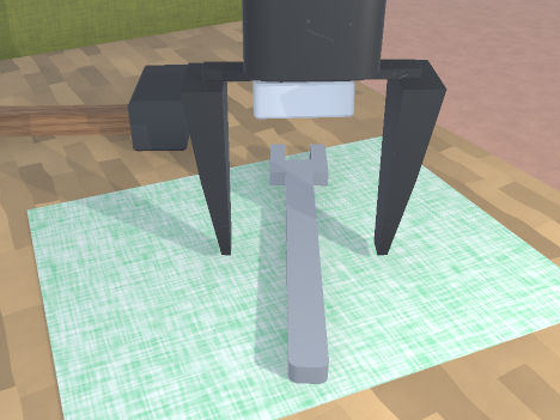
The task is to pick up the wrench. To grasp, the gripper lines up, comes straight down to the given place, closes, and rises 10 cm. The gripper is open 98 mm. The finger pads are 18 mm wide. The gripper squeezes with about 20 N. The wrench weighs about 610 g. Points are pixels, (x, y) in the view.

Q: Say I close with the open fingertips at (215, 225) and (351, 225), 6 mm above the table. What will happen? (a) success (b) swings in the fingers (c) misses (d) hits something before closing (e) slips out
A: a
